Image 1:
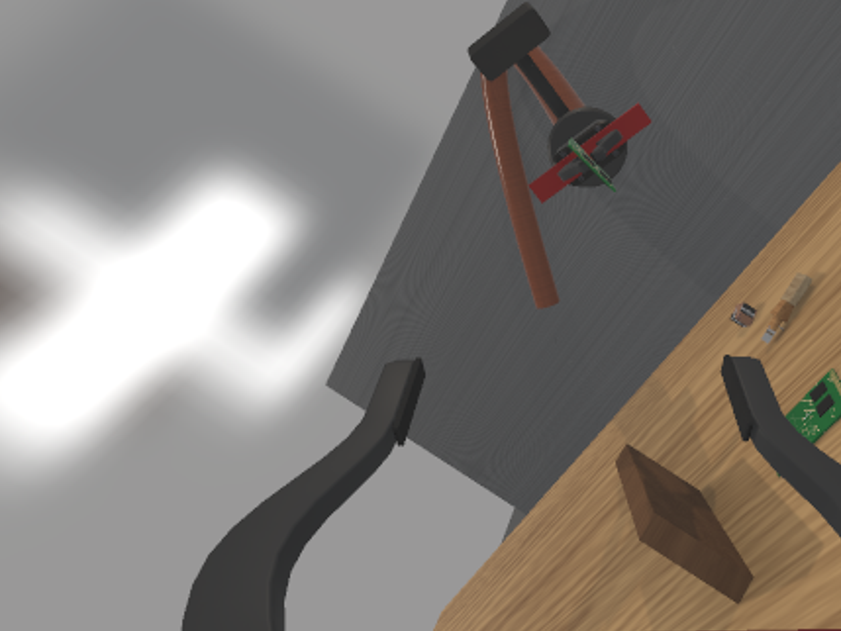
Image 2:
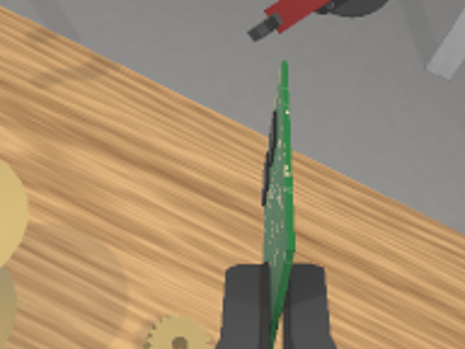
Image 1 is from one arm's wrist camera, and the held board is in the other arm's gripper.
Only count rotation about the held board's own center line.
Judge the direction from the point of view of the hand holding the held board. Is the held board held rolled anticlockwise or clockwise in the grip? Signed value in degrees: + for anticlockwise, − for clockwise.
-8

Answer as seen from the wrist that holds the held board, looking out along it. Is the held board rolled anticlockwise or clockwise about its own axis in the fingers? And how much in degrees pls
Clockwise, 8°

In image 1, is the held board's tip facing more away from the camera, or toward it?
Toward

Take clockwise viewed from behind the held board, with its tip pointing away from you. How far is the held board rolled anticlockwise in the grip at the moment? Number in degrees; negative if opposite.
-8
